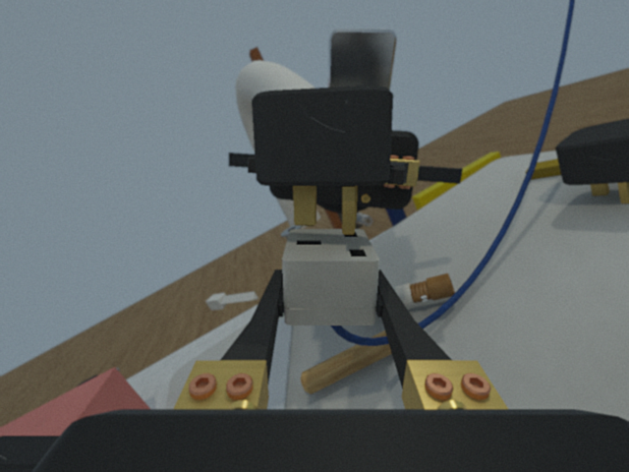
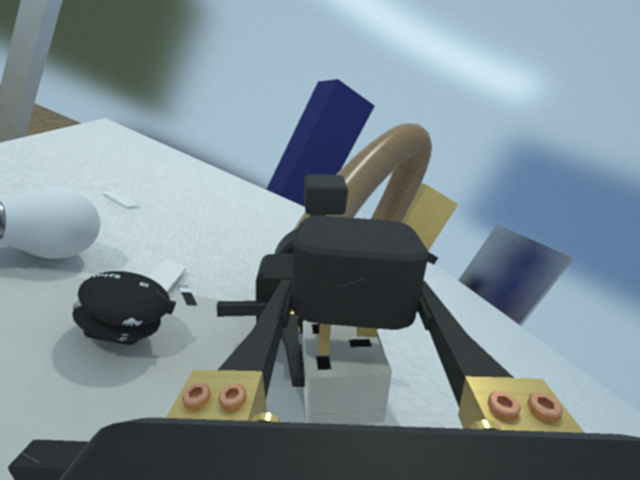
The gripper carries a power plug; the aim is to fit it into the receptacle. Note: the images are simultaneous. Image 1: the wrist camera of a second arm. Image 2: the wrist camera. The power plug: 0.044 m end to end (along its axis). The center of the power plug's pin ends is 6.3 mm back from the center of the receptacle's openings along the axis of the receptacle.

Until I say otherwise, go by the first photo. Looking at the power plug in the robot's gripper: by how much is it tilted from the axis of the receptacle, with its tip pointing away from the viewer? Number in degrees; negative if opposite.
-3
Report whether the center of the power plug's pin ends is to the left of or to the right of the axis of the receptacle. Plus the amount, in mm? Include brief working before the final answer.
Tip at (325, 225), receptacle at (328, 242)
Gap along the axis ≈ 6.3 mm
Pushed straight in, it lands at (324, 241)
Its miss has a component of 3.8 px to the left
Scale that way ≈ 2.62 px/mm
Offset = 3.8 / 2.62 = 1.5 mm
Answer: left, 1.5 mm
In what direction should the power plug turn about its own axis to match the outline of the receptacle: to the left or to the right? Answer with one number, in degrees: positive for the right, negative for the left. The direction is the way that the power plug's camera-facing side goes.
9
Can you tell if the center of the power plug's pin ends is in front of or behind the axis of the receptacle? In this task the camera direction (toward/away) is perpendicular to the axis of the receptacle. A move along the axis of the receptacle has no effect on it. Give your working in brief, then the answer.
The first photo: tip at (325, 225), receptacle at (328, 242)
The second photo: tip at (347, 332), receptacle at (342, 343)
Let g be the gap along the axis, d the offset away from the first photo's camera, and s the offset to the right in the first photo
s ≈ -1.4 mm
In the first photo it looks 6.5 mm out along the axis: 0.95 g + 0.32 d = 6.5
In the second photo it looks 4.3 mm out along the axis: 0.8 g - 0.59 d - 0.11 s = 4.3
Solving: g = 6.3 mm, d = 1.5 mm
Answer: behind
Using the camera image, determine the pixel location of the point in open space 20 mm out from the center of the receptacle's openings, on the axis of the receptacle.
(329, 190)
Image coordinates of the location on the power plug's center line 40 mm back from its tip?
(324, 112)
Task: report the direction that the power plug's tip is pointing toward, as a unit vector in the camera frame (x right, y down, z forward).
[0.01, 0.97, 0.24]
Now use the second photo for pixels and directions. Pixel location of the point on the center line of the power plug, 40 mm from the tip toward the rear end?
(357, 243)
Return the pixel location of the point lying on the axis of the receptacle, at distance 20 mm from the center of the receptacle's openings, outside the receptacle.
(345, 301)
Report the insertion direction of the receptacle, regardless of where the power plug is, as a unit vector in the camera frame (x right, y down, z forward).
[-0.04, 0.95, 0.32]
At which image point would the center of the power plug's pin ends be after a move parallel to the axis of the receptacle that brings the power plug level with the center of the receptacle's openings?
(346, 345)
